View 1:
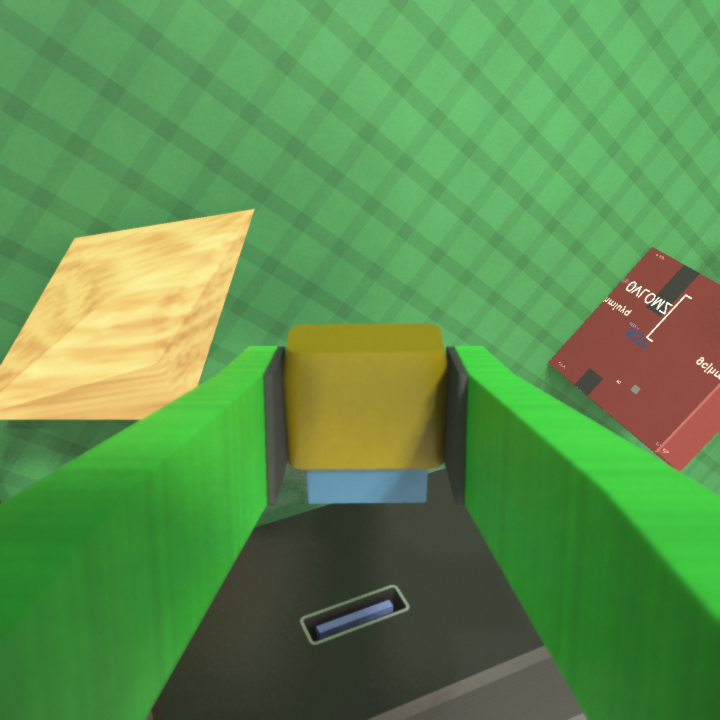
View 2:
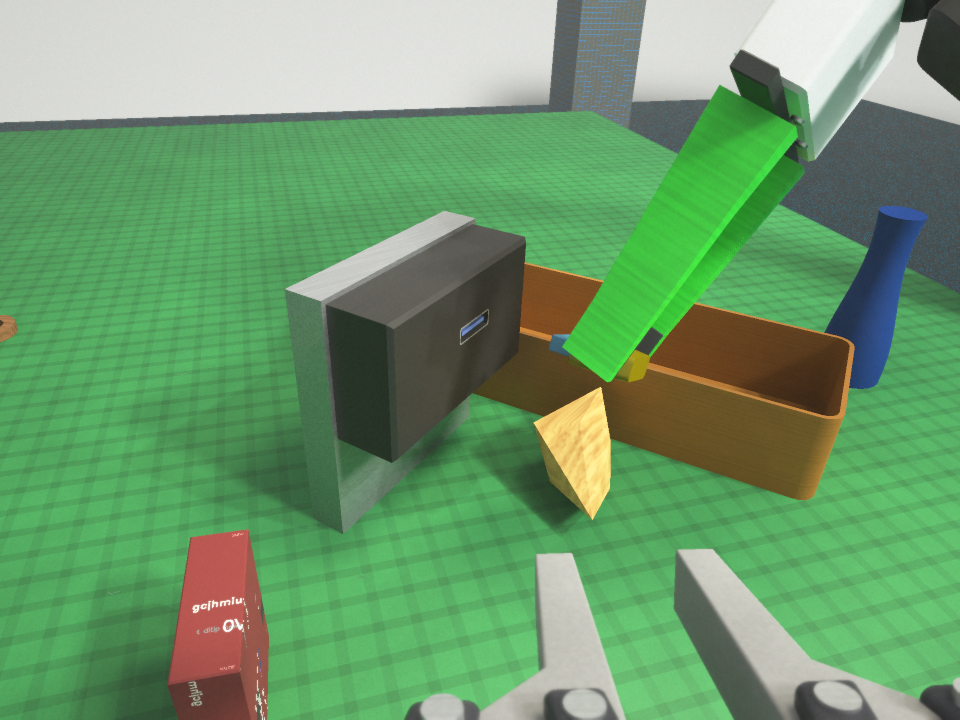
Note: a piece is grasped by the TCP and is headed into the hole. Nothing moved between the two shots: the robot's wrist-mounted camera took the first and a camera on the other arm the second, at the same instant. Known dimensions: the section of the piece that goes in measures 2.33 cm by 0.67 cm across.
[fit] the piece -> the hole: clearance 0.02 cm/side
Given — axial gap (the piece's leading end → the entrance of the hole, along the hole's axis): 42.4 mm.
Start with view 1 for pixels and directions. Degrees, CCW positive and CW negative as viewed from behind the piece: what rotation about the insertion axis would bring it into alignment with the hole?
25°

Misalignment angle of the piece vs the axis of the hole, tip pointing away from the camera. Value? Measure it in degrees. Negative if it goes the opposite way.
-1

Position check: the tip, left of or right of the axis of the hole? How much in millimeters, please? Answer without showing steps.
right, 2.6 mm

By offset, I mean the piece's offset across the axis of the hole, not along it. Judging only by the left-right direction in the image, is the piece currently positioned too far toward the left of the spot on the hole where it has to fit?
No

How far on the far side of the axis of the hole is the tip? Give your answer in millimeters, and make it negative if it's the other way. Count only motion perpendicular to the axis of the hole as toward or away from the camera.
-5.2

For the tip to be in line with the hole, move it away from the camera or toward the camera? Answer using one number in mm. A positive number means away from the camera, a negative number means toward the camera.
+5.2
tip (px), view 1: (366, 492)
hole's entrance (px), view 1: (355, 613)
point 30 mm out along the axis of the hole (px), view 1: (354, 519)
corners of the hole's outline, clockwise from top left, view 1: (302, 619), (394, 586), (407, 607), (313, 642)
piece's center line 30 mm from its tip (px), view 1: (365, 364)
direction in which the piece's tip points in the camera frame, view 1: [0.01, 0.85, 0.52]
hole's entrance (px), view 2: (474, 326)
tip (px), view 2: (559, 341)
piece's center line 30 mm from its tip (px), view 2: (626, 364)
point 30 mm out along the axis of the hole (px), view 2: (533, 345)
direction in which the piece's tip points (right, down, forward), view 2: [-0.85, -0.32, 0.42]
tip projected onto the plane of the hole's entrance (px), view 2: (474, 315)
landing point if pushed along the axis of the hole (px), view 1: (366, 632)
